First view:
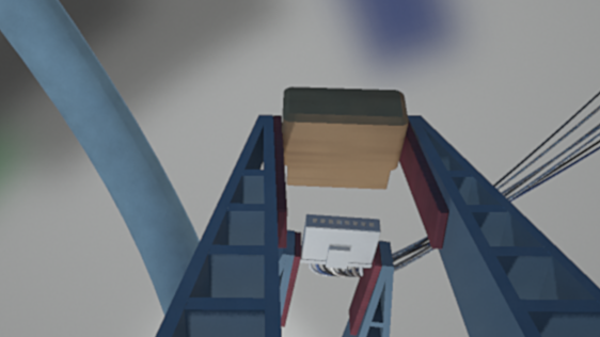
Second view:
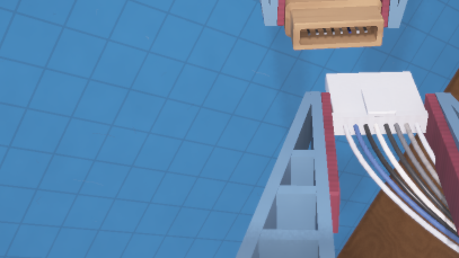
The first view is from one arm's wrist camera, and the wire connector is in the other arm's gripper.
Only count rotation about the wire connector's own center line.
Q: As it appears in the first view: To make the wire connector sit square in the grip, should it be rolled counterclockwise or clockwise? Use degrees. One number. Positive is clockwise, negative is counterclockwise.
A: 0.3
